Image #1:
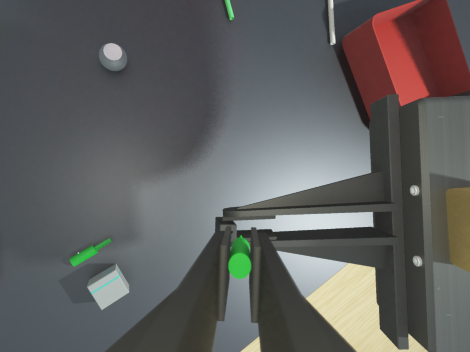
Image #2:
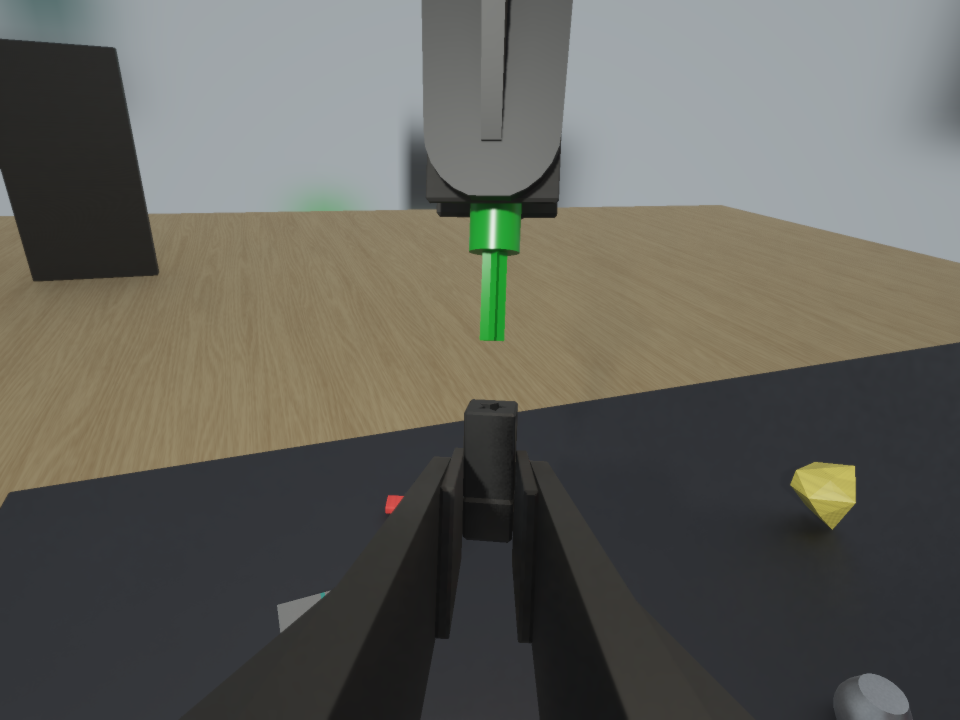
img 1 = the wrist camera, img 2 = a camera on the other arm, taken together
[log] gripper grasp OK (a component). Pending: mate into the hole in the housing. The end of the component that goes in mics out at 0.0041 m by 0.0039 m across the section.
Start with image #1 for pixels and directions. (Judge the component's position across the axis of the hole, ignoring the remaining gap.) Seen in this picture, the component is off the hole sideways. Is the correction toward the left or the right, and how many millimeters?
Toward the left, 4.0 mm
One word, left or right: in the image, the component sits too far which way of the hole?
right
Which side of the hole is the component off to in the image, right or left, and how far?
Right, 4.0 mm
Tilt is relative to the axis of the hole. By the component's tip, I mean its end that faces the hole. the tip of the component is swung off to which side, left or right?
right
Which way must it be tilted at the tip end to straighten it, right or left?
left
